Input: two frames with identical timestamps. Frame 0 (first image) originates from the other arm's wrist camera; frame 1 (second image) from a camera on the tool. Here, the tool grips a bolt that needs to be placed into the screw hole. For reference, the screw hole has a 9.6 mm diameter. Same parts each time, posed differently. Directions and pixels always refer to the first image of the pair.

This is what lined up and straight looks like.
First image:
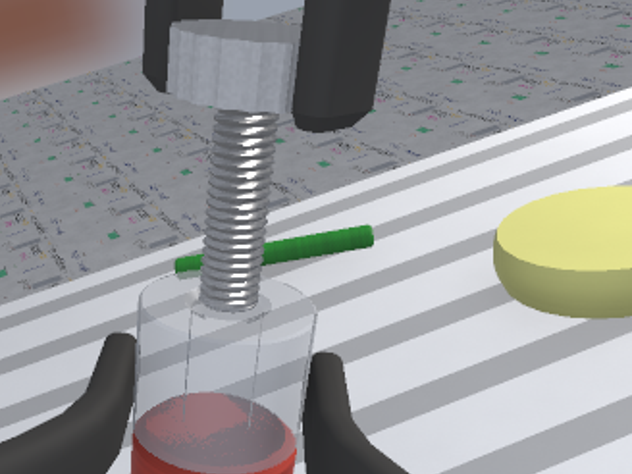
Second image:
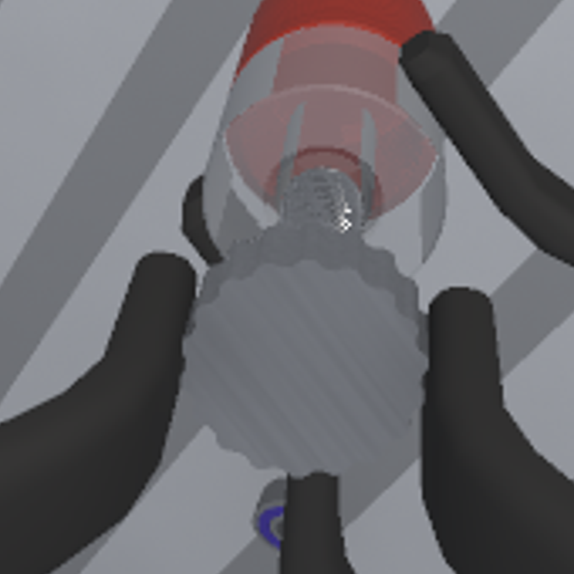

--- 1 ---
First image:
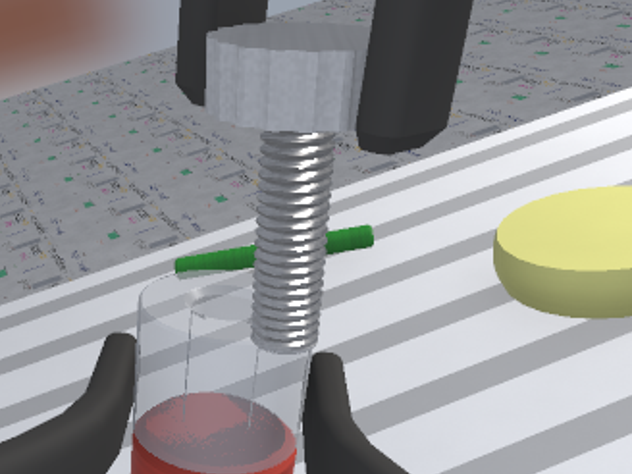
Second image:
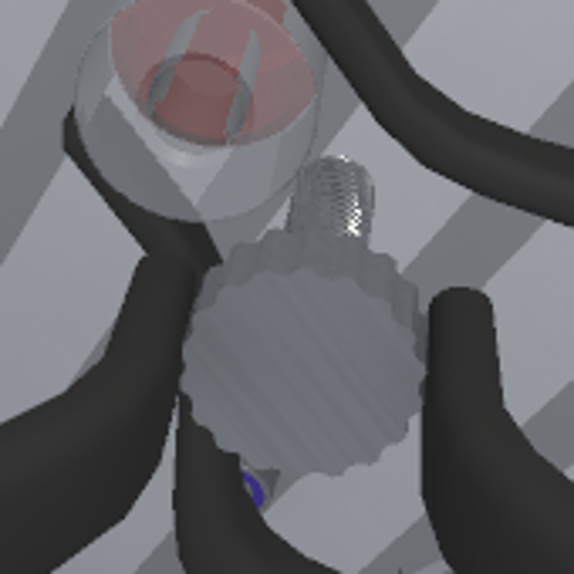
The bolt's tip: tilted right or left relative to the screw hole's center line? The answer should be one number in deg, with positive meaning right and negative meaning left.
4
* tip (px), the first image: x=284, y=340

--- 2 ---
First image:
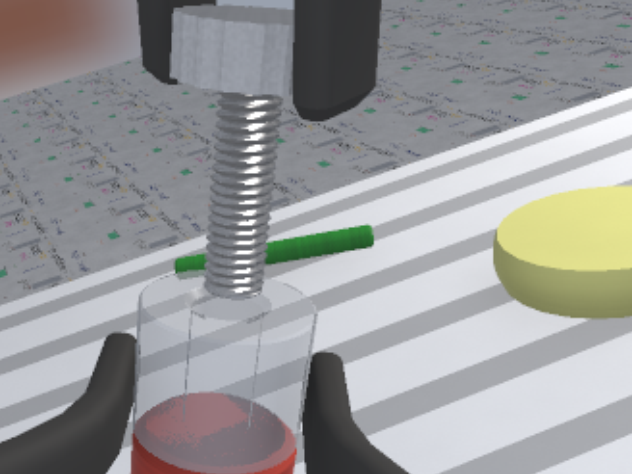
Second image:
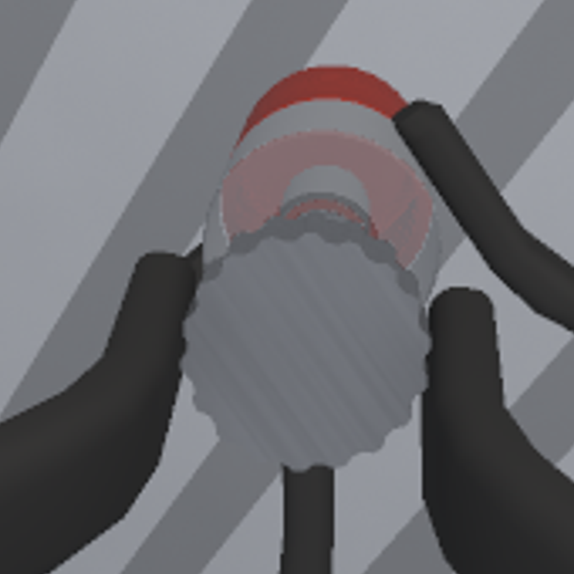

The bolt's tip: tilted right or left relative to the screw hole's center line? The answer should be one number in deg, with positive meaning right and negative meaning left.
0
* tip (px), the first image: x=232, y=288

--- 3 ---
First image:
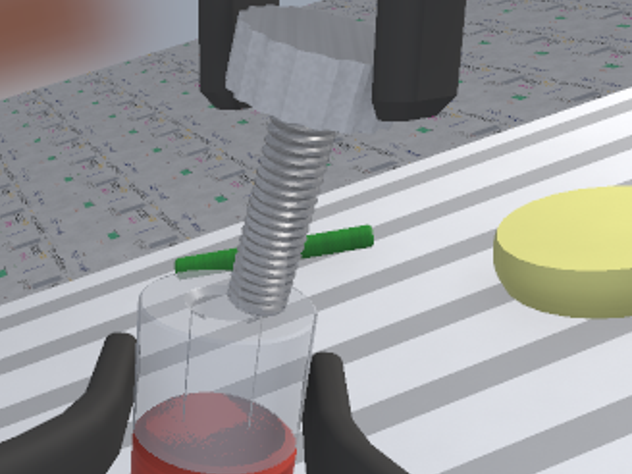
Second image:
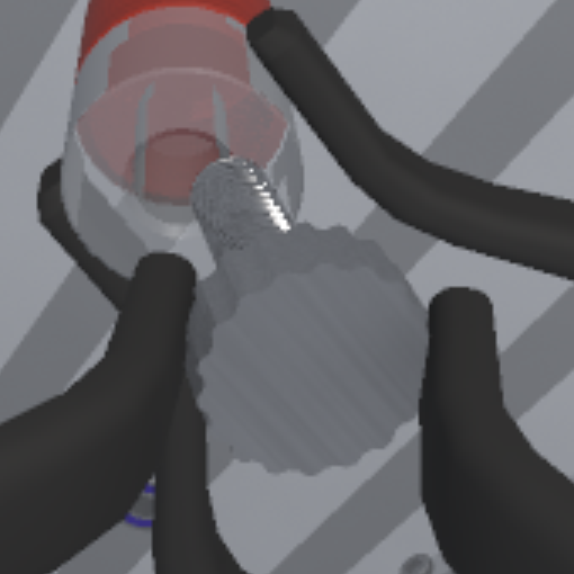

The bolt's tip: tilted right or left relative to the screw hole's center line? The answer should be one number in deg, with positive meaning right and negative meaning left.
-7
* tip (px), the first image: x=256, y=300
